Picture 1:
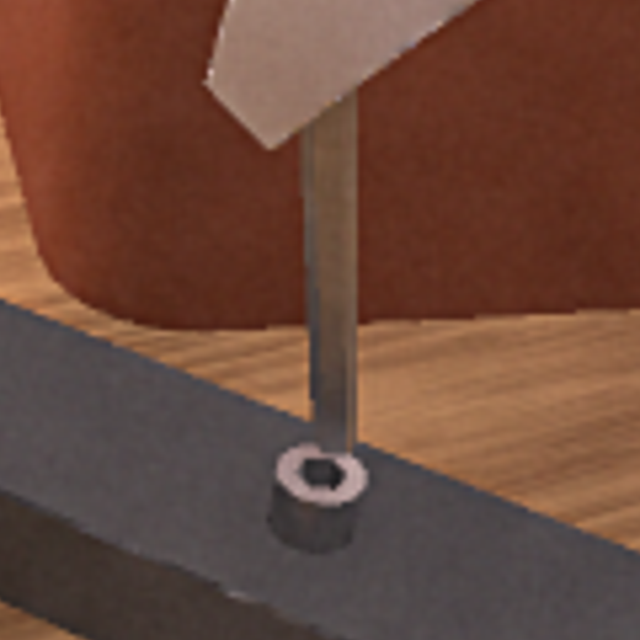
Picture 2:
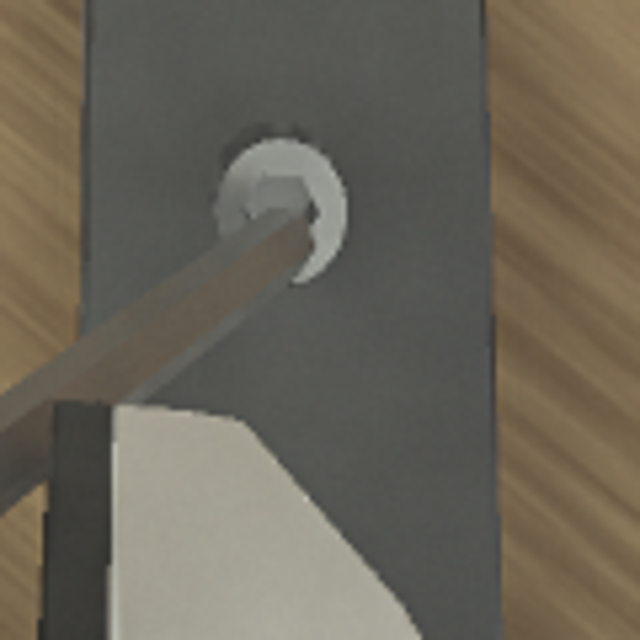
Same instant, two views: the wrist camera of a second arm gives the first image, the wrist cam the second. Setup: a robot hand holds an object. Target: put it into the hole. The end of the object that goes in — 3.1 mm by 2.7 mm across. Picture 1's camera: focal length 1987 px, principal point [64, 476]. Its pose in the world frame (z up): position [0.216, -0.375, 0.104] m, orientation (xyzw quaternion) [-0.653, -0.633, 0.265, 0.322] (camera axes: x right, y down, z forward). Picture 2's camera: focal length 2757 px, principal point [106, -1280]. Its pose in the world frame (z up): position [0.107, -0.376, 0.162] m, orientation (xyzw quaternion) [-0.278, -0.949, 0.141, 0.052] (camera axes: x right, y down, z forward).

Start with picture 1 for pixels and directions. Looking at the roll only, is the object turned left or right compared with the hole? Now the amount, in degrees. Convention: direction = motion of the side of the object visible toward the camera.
left, 4°

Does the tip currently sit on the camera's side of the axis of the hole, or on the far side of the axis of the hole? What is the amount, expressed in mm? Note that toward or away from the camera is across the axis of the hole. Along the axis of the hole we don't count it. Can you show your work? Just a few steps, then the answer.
Tip at [335, 440], hole at [321, 473]
Gap along the axis ≈ 3.3 mm
Pushed straight in, it lands at [327, 477]
Its miss has a component of 1.8 px towards the camera
Scale that way ≈ 9.26 px/mm
Offset = 1.8 / 9.26 = 0.2 mm
Final answer: camera's side, 0.2 mm

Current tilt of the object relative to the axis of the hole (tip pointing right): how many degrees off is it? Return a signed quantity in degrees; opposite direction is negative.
7

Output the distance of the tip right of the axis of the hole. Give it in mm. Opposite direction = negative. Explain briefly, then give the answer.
Tip at [335, 440], hole at [321, 473]
Gap along the axis ≈ 3.3 mm
Pushed straight in, it lands at [327, 477]
Its miss has a component of 7.2 px right
Scale that way ≈ 14.6 px/mm
Offset = 7.2 / 14.6 = 0.5 mm
Final answer: 0.5

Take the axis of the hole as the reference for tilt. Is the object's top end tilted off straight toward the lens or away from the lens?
Toward the lens, 19 degrees.

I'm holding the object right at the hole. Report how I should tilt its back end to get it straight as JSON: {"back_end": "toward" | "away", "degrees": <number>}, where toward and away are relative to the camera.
{"back_end": "away", "degrees": 19}

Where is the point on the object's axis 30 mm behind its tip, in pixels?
[328, 142]

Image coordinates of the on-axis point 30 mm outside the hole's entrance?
[394, 91]

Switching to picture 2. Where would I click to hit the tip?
[286, 239]

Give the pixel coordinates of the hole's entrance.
[281, 211]

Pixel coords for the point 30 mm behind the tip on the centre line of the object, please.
[75, 398]

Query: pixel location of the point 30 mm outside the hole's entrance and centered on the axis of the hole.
[346, 388]

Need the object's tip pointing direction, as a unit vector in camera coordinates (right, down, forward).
[0.32, 0.30, 0.90]

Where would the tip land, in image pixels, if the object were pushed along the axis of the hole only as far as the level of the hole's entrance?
[280, 224]
